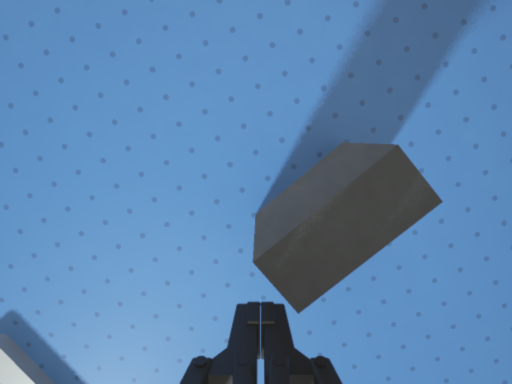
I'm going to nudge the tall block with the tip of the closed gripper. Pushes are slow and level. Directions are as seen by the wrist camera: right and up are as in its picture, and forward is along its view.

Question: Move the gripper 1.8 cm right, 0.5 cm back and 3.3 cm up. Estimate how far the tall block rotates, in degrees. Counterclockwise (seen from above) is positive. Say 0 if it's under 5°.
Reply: 0

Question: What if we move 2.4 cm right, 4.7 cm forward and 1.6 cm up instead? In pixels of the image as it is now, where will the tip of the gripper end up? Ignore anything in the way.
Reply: [298, 263]

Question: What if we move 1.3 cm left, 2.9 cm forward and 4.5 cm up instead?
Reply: [236, 219]

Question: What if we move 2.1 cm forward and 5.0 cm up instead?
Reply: [260, 209]
